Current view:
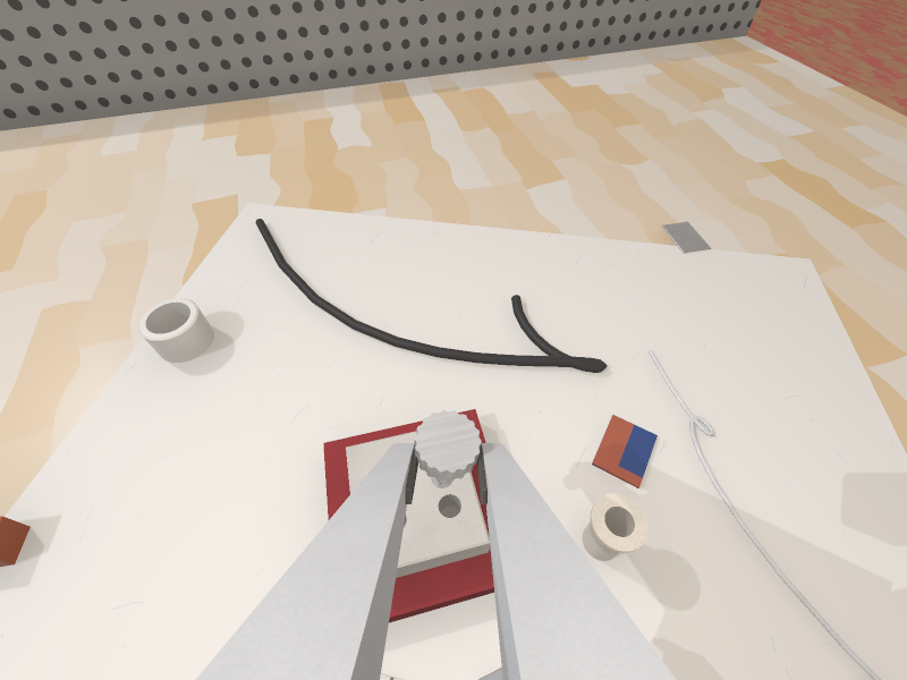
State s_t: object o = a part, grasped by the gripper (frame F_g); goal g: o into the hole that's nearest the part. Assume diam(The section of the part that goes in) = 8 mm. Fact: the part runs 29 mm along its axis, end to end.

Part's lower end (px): (442, 477)
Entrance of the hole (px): (449, 505)
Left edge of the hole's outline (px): (438, 506)
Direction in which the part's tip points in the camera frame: [-0.08, 0.62, 0.78]
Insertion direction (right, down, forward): [0.01, 0.63, 0.78]
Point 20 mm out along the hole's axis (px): (448, 488)
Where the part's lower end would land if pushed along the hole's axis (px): (445, 513)
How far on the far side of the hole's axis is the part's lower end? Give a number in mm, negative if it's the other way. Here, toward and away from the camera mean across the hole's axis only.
-3.0
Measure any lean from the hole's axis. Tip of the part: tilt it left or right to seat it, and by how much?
Right by 5°
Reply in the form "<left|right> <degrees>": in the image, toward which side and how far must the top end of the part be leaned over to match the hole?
left 5
